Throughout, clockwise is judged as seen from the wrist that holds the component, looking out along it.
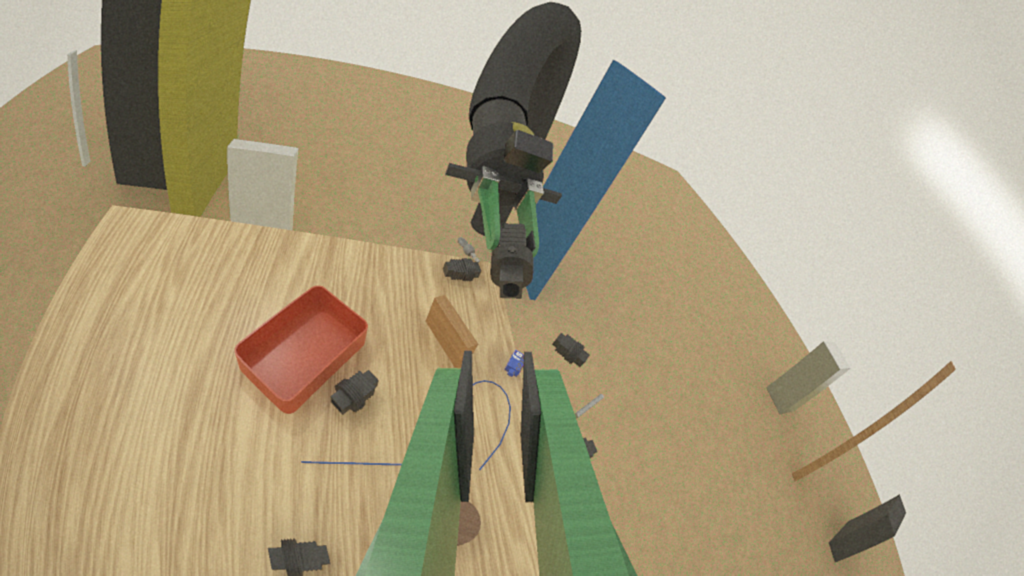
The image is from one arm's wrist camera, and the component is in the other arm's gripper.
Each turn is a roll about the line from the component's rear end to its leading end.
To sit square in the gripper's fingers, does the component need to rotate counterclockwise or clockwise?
counterclockwise

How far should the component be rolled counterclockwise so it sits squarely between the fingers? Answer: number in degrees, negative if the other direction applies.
23
